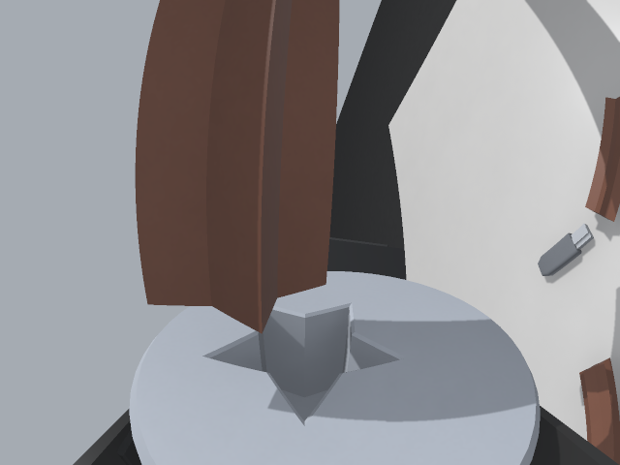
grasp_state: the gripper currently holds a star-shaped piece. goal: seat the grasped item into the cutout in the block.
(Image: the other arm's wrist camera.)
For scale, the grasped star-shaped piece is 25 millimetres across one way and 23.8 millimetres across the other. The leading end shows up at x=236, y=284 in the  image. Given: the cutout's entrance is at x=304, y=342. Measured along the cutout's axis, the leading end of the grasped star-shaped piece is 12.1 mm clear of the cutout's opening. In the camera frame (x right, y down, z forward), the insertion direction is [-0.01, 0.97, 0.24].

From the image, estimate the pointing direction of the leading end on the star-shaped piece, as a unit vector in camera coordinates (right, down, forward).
[-0.05, 0.98, 0.21]
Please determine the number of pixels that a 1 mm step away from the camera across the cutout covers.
3.6
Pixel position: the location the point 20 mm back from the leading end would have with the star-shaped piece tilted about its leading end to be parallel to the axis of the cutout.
x=229, y=140
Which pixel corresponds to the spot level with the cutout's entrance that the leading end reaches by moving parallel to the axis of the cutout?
x=244, y=349
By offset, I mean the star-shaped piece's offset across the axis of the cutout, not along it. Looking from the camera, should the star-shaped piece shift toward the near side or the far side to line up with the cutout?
Far side
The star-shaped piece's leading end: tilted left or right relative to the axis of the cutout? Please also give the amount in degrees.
Left, 3°
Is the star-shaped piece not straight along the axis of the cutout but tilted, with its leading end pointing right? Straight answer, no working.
No
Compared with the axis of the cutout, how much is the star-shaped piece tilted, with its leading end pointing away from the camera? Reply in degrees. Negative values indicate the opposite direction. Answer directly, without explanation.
-1
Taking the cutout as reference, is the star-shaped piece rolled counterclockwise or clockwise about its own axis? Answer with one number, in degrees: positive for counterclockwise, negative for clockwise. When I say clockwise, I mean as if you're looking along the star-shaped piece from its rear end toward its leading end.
25
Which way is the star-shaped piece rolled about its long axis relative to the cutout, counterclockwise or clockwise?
Counterclockwise
